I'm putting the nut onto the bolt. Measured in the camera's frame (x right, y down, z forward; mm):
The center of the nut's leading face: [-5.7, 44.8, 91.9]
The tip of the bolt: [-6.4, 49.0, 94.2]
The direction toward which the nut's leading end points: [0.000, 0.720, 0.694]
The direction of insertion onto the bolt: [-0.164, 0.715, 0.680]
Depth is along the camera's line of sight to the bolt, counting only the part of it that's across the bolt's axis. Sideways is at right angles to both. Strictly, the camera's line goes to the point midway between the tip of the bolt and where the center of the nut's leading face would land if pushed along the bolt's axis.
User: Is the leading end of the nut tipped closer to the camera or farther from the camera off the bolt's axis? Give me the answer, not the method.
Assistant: farther
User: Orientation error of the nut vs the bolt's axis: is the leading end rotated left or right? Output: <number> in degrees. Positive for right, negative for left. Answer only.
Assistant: 9
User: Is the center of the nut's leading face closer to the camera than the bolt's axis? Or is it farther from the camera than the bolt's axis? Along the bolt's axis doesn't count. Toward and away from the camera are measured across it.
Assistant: farther
